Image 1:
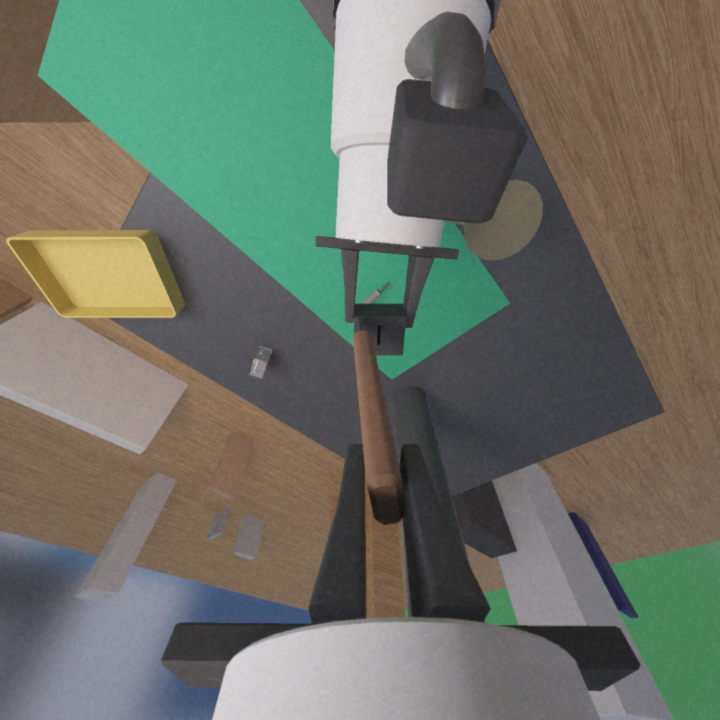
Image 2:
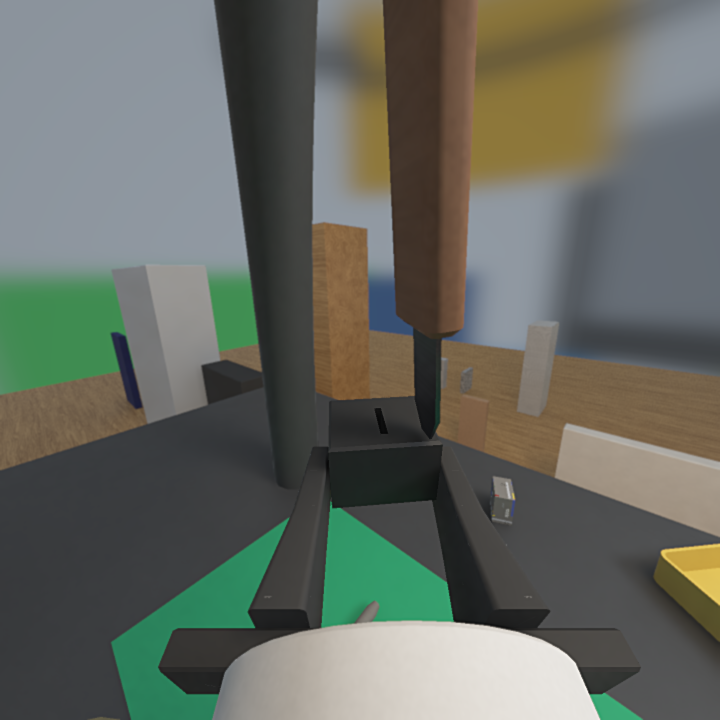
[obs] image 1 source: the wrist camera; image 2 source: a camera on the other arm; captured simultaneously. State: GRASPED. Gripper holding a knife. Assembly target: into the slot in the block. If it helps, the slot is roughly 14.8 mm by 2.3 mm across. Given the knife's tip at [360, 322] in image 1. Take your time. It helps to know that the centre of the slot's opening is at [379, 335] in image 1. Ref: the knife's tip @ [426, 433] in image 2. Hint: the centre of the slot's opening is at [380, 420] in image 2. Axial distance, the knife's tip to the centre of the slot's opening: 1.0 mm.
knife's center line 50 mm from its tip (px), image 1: [367, 367]
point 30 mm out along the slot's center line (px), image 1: [381, 361]
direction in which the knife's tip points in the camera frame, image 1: [-0.06, -0.54, 0.84]
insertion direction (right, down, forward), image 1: [0.01, -0.54, 0.84]
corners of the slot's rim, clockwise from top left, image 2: [374, 408], [380, 407], [388, 433], [380, 434]
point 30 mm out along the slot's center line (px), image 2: [381, 329]
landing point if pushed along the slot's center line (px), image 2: [426, 436]
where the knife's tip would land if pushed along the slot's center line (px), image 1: [360, 321]
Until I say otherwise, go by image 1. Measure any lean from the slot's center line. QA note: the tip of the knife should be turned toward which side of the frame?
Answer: Right
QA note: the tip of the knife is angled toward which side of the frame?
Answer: Left
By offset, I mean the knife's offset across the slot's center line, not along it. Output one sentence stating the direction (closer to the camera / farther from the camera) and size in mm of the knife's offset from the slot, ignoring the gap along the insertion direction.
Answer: The knife is 10.6 mm closer to the camera.
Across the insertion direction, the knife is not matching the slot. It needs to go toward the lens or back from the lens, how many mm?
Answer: Back from the lens, 10.6 mm.
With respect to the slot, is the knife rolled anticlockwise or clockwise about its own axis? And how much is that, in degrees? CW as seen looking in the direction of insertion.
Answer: anticlockwise, 8 deg
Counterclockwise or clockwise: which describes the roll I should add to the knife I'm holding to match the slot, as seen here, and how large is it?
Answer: Clockwise, 8°.
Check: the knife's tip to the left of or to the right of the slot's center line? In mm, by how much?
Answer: left, 11.3 mm
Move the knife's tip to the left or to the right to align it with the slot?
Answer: right
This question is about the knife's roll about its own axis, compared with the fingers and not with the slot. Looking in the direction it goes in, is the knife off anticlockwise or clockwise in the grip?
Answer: anticlockwise
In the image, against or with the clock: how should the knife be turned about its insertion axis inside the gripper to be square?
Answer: with the clock
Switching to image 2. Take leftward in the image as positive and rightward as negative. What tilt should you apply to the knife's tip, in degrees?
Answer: 4°
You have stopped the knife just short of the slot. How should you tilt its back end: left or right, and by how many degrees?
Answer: Right, 4°
